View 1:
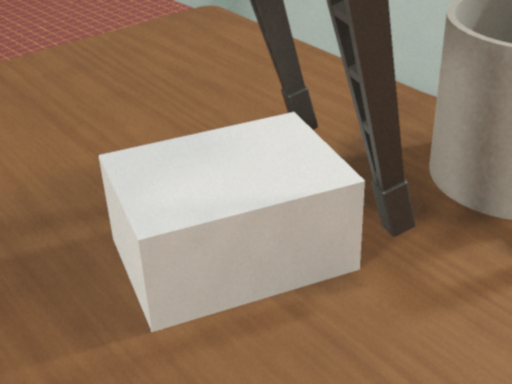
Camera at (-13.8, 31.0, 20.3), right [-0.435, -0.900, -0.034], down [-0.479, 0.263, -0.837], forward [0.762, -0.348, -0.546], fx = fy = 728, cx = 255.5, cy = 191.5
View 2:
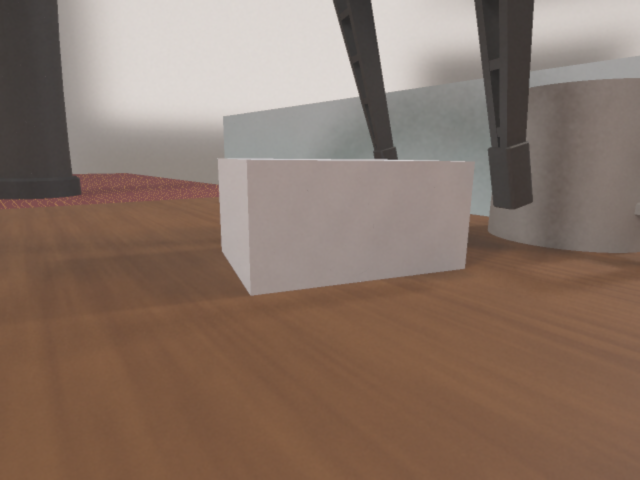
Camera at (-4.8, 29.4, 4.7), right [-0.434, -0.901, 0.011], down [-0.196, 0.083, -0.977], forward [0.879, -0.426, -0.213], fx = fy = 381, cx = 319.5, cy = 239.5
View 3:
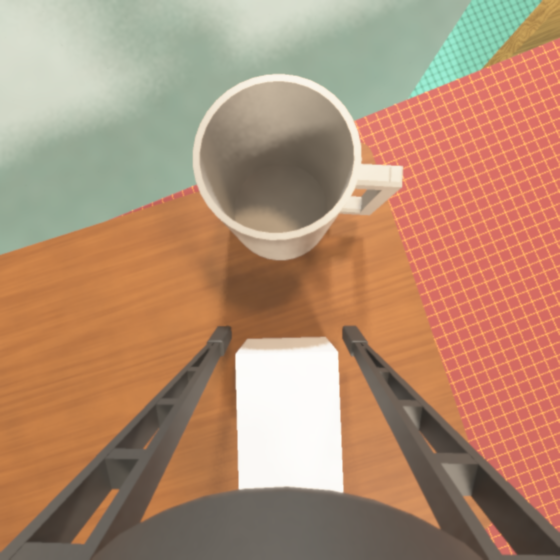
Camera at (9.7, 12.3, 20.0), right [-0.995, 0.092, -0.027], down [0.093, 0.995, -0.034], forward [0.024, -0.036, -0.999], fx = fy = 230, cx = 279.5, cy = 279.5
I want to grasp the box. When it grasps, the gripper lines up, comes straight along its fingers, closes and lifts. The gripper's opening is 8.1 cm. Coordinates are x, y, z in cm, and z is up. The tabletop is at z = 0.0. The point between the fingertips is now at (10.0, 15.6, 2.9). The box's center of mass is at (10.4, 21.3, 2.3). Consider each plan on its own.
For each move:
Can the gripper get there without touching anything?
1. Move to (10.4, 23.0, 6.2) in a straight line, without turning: Yes.
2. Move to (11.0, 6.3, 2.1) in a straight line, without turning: No.
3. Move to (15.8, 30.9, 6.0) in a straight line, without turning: No.
